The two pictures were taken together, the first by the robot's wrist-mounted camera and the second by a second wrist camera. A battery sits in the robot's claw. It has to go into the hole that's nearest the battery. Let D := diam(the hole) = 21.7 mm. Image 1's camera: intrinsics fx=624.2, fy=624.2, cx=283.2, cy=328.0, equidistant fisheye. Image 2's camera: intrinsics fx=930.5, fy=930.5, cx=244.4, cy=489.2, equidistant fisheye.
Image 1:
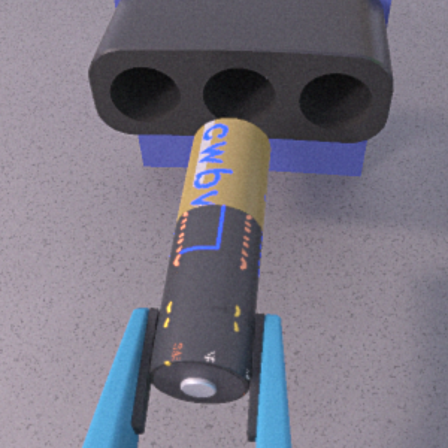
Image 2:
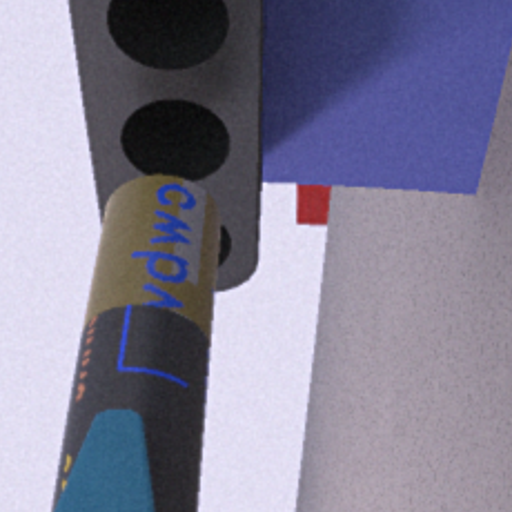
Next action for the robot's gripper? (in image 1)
It's lined up and straight, so guide it straight in.
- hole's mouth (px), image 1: [239, 97]
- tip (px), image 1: [232, 146]
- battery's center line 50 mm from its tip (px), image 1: [209, 302]
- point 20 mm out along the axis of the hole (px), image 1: [232, 142]
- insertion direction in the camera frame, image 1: [0.04, -0.86, 0.50]
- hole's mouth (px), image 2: [175, 142]
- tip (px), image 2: [163, 217]
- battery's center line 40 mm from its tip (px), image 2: [138, 396]
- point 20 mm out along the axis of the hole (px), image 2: [165, 210]
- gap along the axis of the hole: 22 mm
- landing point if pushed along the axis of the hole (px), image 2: [174, 142]
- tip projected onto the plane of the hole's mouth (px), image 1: [239, 96]
